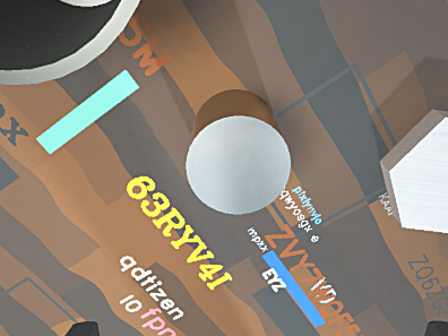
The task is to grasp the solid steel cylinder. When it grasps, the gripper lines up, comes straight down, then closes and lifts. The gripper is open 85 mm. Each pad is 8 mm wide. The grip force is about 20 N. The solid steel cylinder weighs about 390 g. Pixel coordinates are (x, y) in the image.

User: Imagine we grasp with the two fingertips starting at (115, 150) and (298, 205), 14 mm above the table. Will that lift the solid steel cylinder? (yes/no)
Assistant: no
